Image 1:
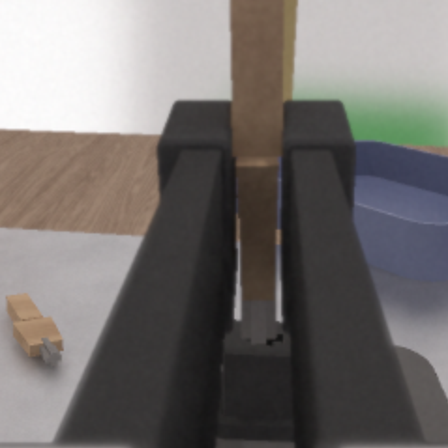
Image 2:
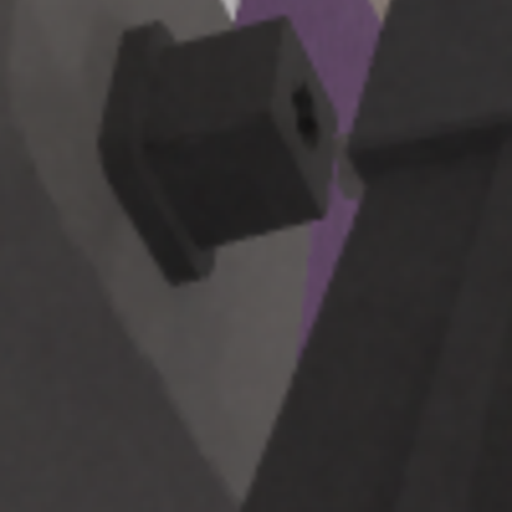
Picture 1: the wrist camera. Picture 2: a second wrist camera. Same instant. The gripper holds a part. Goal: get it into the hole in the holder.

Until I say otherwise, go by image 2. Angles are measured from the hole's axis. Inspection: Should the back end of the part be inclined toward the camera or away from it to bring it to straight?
The back end should be inclined 9° away from the camera.

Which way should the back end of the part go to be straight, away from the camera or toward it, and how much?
Away from the camera, 9 degrees.

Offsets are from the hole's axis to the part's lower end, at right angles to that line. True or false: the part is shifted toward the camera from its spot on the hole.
True

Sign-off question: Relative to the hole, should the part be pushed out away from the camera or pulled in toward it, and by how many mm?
Out away from the camera, 6.6 mm

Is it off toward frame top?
No

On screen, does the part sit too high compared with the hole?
No

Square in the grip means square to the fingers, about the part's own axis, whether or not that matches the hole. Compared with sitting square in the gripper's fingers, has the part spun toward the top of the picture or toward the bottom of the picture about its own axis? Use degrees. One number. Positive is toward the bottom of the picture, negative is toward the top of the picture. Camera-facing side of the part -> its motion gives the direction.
1
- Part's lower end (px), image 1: (258, 334)
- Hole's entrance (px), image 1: (265, 337)
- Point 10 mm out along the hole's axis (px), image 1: (268, 272)
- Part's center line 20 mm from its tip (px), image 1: (258, 197)
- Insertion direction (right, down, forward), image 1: [-0.05, 0.97, 0.23]
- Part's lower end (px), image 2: (347, 166)
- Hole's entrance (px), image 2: (306, 115)
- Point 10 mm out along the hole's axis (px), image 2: (435, 81)
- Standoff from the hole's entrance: 4.1 mm
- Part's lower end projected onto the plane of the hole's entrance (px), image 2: (291, 181)
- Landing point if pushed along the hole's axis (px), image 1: (257, 362)

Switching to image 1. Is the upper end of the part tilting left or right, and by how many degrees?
Left, 3 degrees

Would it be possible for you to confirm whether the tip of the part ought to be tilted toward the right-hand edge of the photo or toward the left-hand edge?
It ought to be tilted toward the left-hand edge.

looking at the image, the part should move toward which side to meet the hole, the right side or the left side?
the right side

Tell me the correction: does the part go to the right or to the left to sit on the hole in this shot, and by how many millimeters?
To the right, 0.9 millimeters
